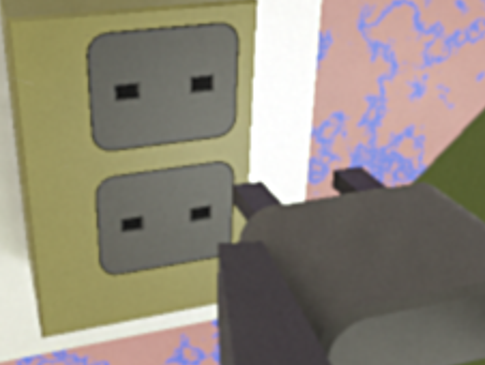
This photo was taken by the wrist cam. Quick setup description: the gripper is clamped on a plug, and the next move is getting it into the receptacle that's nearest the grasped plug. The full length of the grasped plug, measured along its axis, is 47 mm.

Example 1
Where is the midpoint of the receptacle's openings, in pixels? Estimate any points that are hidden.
(165, 88)
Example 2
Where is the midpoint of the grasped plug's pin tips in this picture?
(296, 182)
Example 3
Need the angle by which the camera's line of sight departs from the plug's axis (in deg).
38.6°
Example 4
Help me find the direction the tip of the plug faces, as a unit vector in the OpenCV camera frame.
[-0.27, -0.39, 0.88]
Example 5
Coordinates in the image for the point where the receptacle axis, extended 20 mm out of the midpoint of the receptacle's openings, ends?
(186, 113)
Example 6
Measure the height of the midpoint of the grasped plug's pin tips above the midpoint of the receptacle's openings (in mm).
62.3 mm
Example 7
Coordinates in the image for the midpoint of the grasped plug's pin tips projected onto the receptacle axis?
(251, 188)
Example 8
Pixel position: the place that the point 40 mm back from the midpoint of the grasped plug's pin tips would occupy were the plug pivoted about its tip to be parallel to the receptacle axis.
(417, 302)
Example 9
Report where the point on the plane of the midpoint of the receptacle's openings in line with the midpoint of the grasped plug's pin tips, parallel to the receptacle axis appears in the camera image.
(198, 85)
